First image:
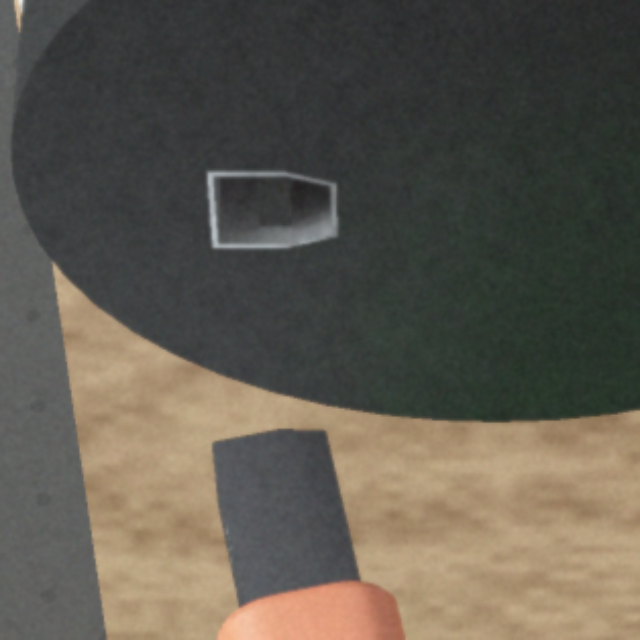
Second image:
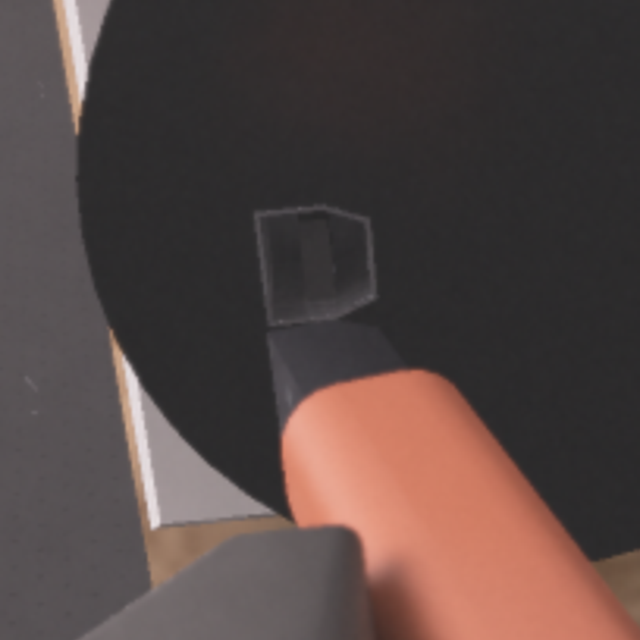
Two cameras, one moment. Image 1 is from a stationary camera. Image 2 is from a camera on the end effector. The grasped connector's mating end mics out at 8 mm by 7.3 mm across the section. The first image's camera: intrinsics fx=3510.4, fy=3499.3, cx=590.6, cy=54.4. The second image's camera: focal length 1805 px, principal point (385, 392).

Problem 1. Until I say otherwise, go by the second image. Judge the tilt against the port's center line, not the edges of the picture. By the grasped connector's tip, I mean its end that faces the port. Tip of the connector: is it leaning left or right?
Left.
